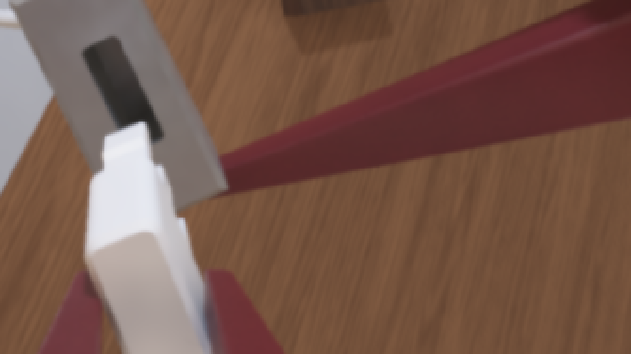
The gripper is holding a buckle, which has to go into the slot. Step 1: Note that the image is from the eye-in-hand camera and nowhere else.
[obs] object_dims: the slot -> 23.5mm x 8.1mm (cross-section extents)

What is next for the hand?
Turn the buckle 3.7 degrees counterclockwise, as seen from its rear end. Move the buckle 3.5 mm left and 8.6 mm towards the camera. Then guide it straight in.
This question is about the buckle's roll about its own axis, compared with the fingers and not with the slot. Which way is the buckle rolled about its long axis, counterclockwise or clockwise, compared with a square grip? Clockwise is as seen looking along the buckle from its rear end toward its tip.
counterclockwise
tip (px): (146, 183)
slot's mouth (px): (123, 94)
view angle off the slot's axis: 16.9 degrees
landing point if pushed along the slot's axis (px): (142, 136)
